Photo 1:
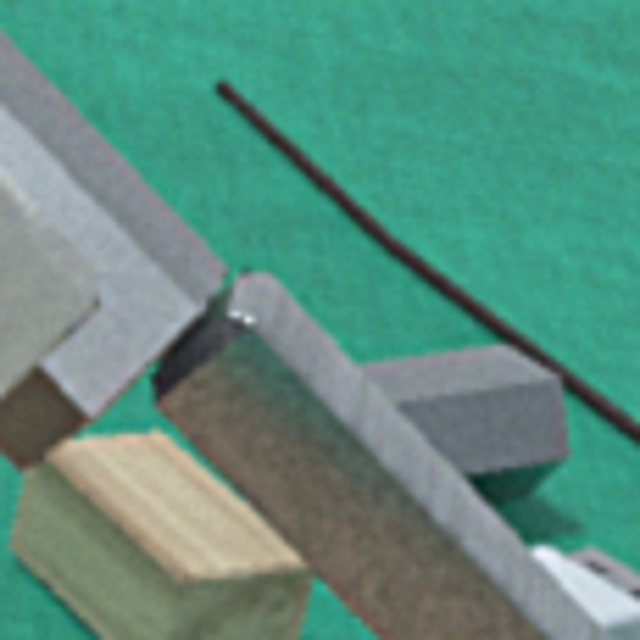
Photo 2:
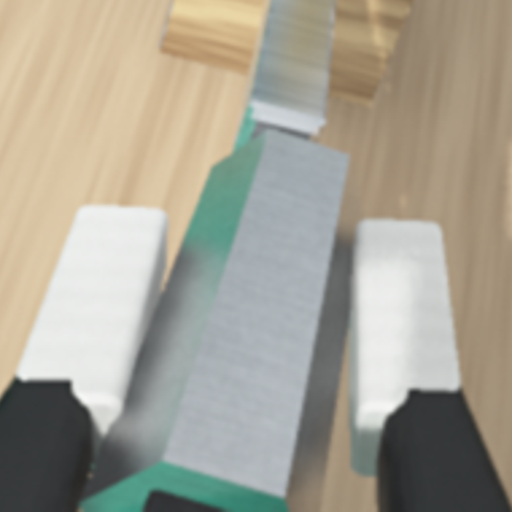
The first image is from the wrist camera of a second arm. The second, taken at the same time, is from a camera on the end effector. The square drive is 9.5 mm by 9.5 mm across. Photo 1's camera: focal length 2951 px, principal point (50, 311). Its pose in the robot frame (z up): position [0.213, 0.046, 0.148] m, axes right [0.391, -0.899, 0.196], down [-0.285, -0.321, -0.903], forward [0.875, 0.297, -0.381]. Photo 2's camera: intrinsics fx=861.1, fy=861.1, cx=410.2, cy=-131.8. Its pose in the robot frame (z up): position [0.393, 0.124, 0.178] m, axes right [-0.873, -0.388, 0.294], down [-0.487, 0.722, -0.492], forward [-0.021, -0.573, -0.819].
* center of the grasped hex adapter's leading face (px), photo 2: (289, 190)
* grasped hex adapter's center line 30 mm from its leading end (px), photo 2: (222, 441)
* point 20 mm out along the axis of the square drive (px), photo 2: (254, 289)

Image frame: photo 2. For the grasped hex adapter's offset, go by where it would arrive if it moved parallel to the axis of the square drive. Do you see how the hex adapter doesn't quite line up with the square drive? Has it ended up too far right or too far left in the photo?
It's ended up too far right.

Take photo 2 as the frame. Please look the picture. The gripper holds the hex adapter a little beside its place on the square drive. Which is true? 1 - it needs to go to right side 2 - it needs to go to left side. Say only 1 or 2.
2
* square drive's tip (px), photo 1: (197, 322)
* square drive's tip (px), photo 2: (276, 147)
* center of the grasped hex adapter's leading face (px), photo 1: (127, 372)
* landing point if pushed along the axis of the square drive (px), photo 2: (290, 184)
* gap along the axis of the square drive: 1.1 mm
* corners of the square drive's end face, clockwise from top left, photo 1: (161, 337), (245, 266), (234, 308), (147, 380)
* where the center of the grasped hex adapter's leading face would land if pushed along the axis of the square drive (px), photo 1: (138, 383)

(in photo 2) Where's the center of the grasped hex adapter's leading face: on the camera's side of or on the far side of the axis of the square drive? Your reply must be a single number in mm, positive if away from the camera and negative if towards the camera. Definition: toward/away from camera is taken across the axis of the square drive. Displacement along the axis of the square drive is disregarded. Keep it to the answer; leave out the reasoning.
5.3

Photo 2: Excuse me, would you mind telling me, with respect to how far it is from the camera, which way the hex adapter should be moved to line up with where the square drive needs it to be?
Nearer the camera

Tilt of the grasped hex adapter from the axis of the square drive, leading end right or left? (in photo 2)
right

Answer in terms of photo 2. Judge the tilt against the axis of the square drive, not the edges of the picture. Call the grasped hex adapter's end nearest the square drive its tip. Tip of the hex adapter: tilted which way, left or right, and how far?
6° to the right
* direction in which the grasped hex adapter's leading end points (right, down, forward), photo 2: [0.07, -0.40, 0.92]

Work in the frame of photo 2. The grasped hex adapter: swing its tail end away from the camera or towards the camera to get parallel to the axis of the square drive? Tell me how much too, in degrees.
towards, 1°

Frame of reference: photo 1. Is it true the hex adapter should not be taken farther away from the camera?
No
